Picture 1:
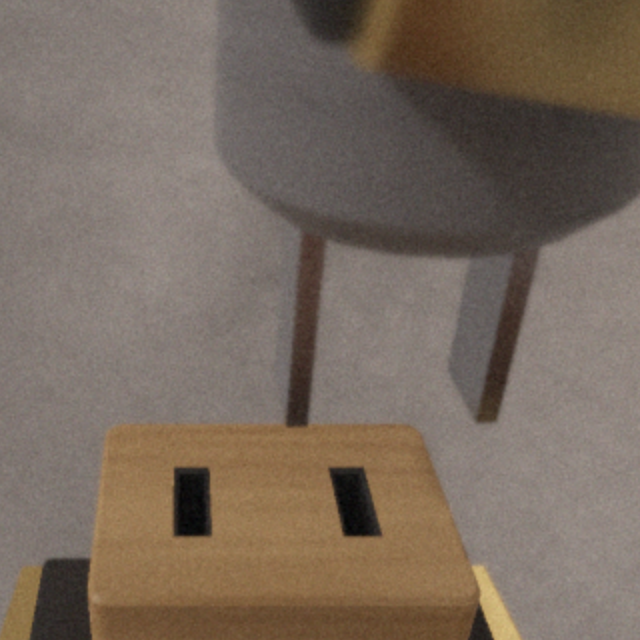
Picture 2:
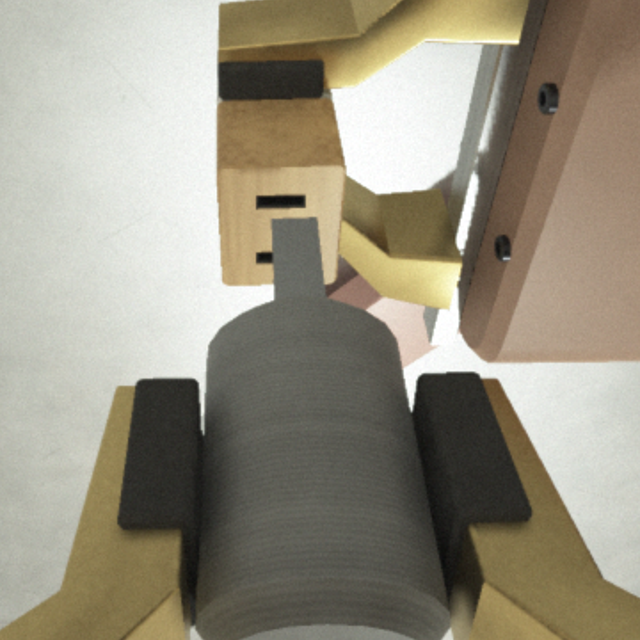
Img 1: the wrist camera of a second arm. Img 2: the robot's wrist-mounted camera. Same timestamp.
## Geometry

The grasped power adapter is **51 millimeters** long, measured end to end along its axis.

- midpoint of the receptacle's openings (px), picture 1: (273, 500)
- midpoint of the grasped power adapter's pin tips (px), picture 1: (379, 401)
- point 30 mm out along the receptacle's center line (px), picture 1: (304, 126)
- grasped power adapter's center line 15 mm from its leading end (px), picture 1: (410, 201)
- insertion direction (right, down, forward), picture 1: [0.00, 0.84, 0.55]
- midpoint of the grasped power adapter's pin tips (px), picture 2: (294, 251)
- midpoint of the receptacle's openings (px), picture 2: (280, 230)
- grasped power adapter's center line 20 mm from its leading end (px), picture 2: (303, 371)
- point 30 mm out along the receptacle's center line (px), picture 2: (294, 397)
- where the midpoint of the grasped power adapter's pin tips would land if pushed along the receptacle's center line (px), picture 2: (289, 199)
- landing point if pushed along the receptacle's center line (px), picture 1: (361, 512)
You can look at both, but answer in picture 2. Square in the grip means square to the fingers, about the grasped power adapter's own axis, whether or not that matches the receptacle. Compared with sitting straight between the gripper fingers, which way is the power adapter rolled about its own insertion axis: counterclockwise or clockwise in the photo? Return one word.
counterclockwise
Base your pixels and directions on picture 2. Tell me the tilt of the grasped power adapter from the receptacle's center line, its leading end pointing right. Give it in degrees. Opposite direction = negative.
1
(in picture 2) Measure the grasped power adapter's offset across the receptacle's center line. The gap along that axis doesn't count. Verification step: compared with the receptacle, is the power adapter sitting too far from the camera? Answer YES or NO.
NO
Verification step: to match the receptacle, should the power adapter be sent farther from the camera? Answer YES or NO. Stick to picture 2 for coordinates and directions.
YES
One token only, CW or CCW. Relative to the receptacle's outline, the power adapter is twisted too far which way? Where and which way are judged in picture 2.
CCW
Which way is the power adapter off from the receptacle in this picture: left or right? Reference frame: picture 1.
right
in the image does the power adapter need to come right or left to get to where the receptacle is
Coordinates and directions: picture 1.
left
